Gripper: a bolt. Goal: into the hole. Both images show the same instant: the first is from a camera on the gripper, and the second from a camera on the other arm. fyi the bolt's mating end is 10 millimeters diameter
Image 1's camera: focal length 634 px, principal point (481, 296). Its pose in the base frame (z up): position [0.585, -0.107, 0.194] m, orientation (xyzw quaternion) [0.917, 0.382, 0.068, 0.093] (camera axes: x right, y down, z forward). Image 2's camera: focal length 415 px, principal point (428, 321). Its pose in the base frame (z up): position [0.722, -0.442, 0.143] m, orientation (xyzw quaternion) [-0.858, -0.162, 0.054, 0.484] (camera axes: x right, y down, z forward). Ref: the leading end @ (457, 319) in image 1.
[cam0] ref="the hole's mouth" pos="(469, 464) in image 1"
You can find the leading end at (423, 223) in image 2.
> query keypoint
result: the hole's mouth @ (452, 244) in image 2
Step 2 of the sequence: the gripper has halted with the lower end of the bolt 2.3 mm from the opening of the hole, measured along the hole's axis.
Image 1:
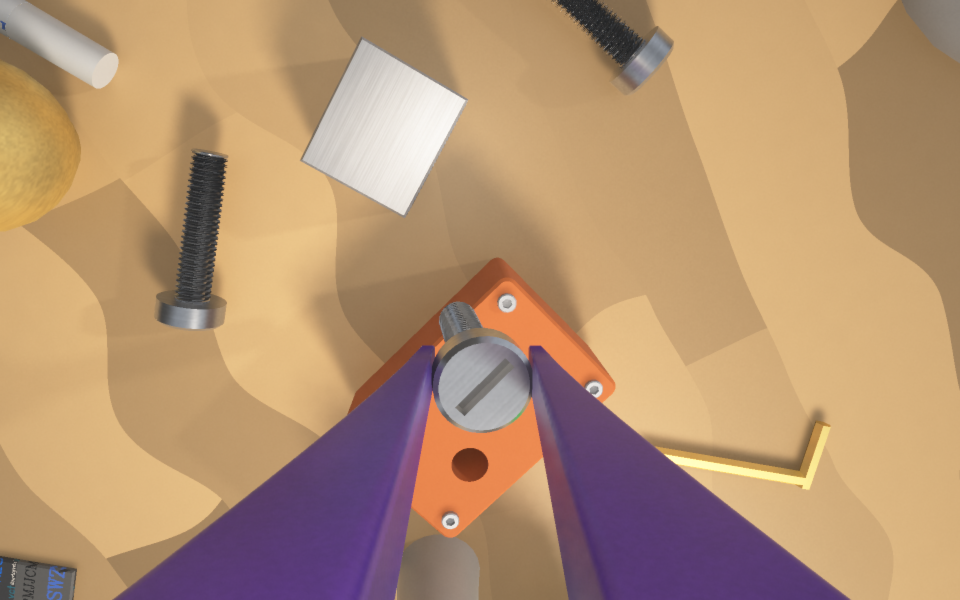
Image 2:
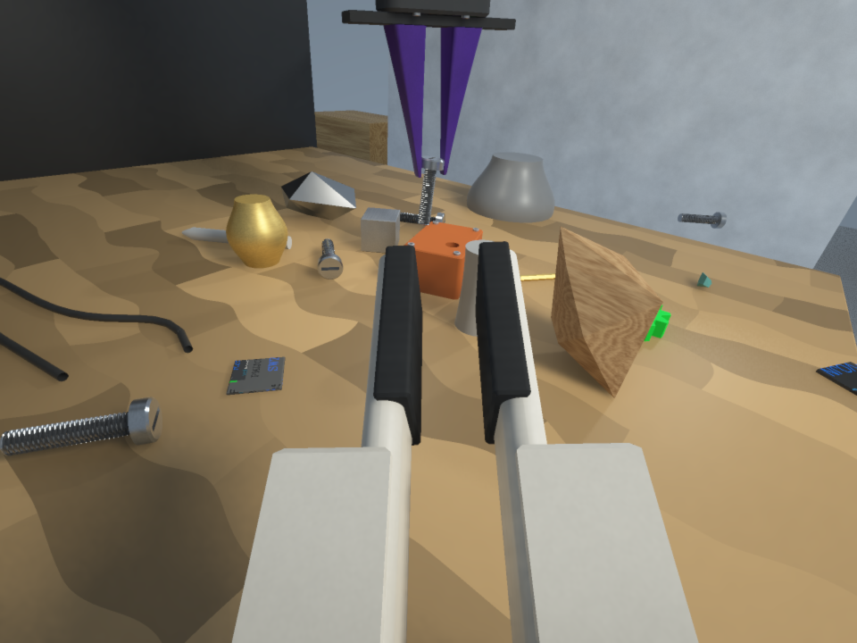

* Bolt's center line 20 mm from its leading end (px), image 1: (466, 341)
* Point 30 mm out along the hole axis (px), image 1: (474, 527)
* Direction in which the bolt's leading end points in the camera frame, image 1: [-0.14, -0.22, 0.97]
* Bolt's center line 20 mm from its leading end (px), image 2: (426, 198)
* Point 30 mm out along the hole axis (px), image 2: (456, 203)
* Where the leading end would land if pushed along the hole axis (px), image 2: (423, 226)
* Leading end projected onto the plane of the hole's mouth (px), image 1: (457, 317)
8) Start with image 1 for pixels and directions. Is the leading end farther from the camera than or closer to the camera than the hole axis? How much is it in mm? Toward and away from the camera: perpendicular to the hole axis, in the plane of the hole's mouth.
42.7 mm closer
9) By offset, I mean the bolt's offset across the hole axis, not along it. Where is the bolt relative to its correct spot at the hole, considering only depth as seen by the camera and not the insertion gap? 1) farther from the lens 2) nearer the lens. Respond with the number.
2
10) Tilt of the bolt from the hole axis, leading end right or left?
Left
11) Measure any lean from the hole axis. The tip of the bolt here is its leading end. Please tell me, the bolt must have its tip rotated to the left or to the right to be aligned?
To the right.
